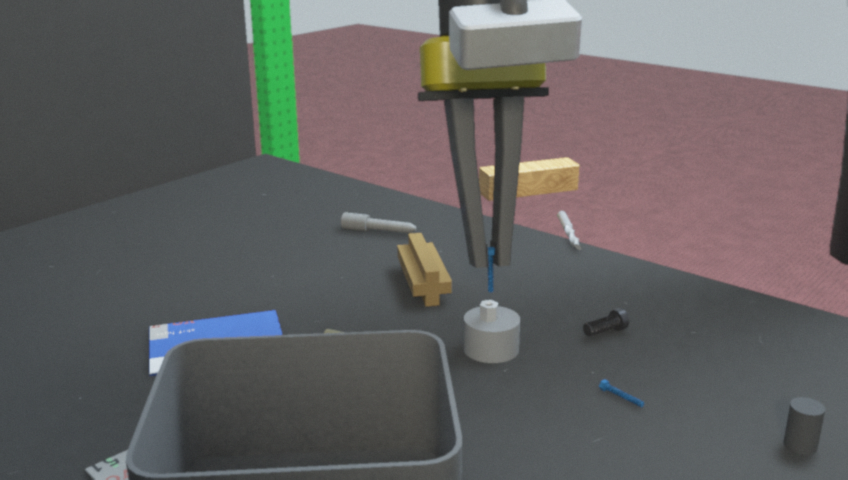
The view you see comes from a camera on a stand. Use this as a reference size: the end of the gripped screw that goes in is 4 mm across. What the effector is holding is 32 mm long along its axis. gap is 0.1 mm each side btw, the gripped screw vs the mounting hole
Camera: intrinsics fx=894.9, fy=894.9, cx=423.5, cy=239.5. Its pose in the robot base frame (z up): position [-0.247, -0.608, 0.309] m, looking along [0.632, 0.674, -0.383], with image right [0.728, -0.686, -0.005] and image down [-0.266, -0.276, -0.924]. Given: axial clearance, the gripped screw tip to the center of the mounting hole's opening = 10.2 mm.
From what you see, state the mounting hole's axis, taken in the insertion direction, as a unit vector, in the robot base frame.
[0.00, 0.00, -1.00]

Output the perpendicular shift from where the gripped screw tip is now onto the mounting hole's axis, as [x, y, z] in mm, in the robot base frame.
[0.1, 1.4, 0.0]

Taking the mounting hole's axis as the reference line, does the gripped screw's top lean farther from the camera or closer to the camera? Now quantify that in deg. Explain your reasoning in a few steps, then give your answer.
Leading end at (490, 291)
30 mm back along its center line: (490, 250)
If it were straight, that would be at (491, 250)
The difference has a component of 0.2 px closer to the camera
At about 0.59 px/mm, that's 0.2 / 0.59 = 0.3 mm
Its top leans asin(0.3 / 30) = 1° that way, so its leading end points farther from the camera
So: 1° closer

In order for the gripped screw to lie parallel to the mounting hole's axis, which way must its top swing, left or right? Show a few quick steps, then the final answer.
Leading end at (490, 291)
30 mm back along its center line: (490, 250)
If it were straight, that would be at (491, 250)
The difference has a component of 1.8 px left
At about 1.51 px/mm, that's 1.8 / 1.51 = 1.2 mm
Its top leans asin(1.2 / 30) = 2° that way, so its leading end points right
So: Right

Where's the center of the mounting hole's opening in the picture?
(489, 304)

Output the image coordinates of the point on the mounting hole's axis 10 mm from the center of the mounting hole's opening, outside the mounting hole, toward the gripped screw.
(489, 290)

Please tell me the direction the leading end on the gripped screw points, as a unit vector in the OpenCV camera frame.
[0.05, 0.92, 0.39]

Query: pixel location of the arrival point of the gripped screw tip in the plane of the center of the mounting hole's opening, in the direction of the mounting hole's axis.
(490, 304)
